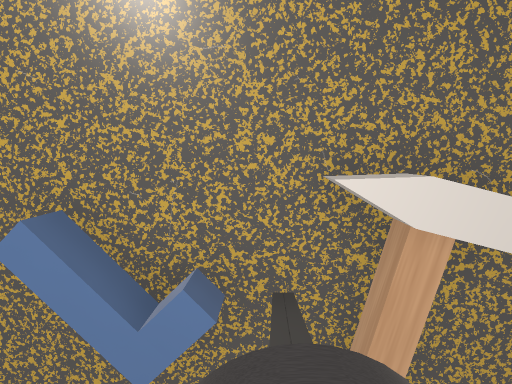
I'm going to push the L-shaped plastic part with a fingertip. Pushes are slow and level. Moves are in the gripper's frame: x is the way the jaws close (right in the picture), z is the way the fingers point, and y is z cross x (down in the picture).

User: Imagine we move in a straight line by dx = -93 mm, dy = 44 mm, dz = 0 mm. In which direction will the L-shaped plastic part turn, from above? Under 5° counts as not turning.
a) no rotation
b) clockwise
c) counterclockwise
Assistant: b
